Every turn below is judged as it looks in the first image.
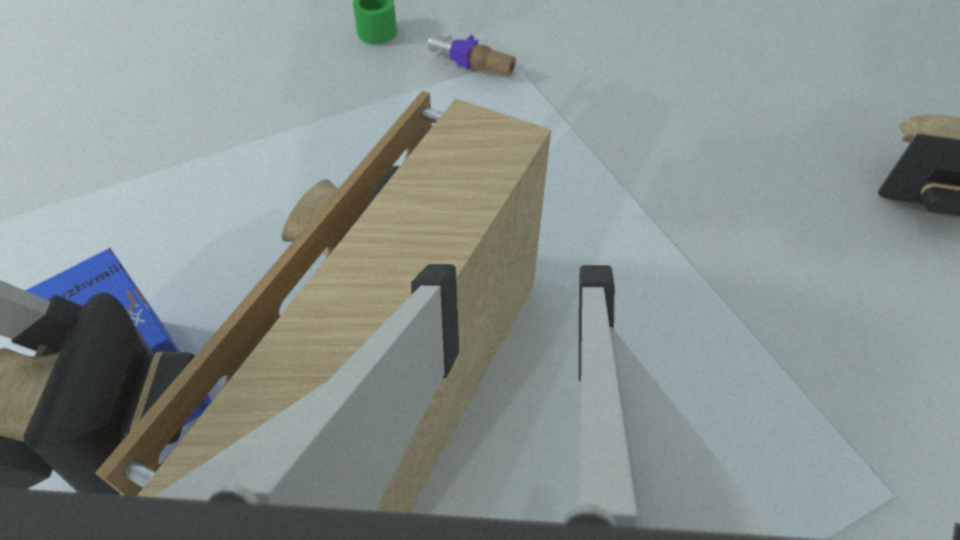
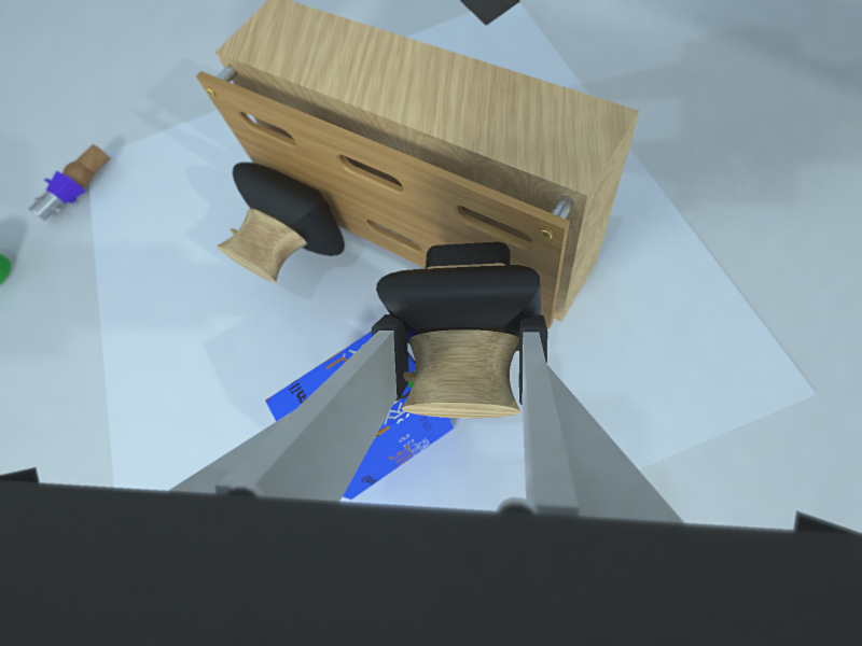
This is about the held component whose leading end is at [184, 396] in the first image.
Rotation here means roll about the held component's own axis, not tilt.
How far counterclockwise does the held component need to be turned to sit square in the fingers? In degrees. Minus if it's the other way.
4
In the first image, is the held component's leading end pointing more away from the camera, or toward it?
Toward
